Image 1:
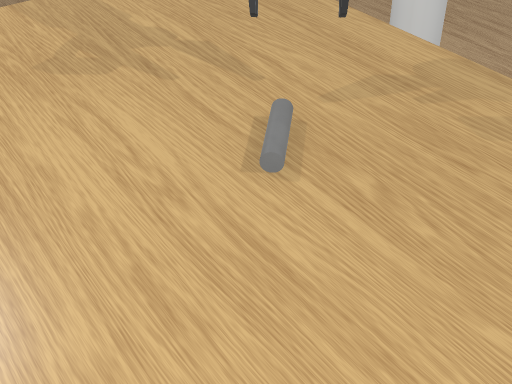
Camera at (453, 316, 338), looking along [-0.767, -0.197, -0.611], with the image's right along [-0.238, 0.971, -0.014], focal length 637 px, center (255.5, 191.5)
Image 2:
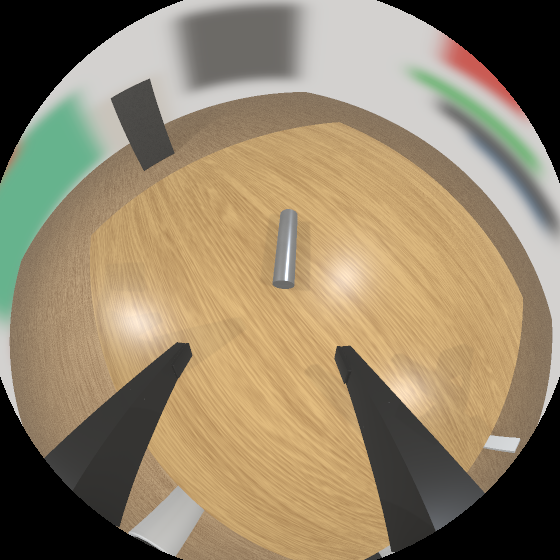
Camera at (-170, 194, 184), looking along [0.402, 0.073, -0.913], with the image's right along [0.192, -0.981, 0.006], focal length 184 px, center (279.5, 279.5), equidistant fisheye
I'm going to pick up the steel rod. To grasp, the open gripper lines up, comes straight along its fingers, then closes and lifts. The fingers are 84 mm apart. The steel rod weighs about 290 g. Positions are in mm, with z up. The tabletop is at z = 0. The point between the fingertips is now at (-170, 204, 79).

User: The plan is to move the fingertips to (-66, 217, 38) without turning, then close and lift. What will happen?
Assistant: The fingers miss it, and close on air.
